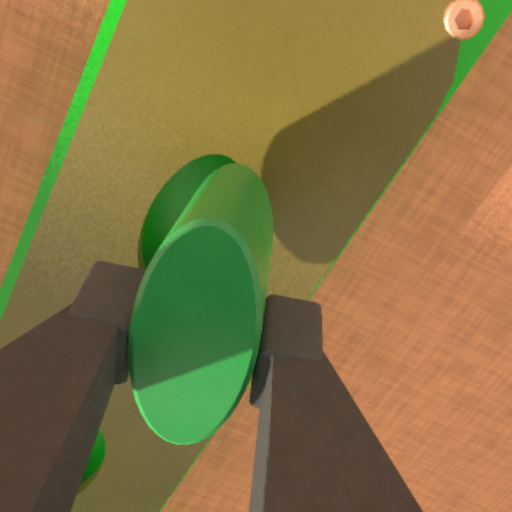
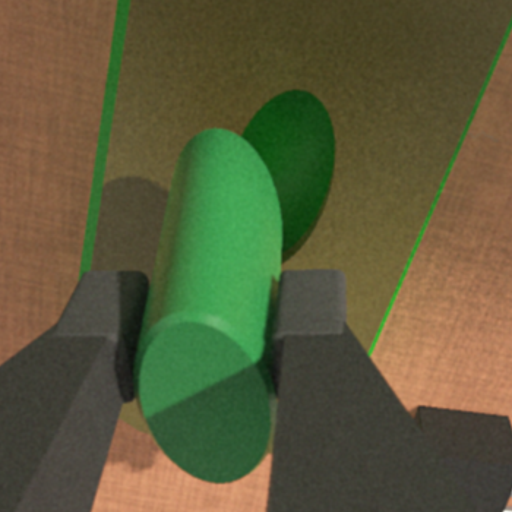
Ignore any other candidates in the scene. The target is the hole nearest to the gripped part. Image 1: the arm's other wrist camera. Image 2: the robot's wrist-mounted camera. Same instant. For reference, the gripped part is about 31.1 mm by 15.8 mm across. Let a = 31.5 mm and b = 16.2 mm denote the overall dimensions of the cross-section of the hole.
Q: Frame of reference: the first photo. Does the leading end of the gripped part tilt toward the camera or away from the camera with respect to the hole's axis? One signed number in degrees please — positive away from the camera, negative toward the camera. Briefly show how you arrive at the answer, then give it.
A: If it were straight, the gripped part would be seen about 29° from end-on
It's seen about 19° from end-on
Its rear end leans 29 - 19 = 10° toward the camera, so its leading end points away from the camera
So: +10
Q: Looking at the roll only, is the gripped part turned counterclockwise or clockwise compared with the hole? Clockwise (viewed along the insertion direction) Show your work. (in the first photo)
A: Across its leading end, its midline runs from (183, 243) to (265, 261)
Matched to the hole, that would run from (187, 232) to (261, 272)
So it's rolled about 18° counterclockwise
So: counterclockwise
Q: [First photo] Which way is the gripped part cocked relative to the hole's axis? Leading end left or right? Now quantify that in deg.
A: right, 3°
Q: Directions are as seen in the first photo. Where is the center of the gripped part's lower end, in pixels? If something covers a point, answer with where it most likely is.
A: (224, 252)
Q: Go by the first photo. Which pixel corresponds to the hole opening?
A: (190, 229)
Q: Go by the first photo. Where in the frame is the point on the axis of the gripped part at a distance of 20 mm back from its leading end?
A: (210, 295)
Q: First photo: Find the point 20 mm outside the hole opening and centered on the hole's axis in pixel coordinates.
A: (171, 287)
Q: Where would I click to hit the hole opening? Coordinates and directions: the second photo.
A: (277, 186)
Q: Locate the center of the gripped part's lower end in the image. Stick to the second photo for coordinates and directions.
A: (227, 219)
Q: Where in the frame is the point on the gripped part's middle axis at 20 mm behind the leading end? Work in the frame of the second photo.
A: (217, 314)
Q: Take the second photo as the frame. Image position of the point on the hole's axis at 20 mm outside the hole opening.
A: (268, 249)
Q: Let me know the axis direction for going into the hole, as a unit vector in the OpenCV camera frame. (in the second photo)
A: [-0.01, -0.57, 0.82]
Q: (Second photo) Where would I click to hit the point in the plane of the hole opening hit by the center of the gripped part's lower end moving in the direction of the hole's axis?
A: (233, 194)
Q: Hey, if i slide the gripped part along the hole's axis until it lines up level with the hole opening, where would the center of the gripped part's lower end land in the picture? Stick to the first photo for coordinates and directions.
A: (229, 230)
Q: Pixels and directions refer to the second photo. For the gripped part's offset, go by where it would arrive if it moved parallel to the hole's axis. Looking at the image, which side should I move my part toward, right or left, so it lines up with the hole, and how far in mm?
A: Right, 6.4 mm
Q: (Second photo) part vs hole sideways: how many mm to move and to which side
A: 6.4 mm, right
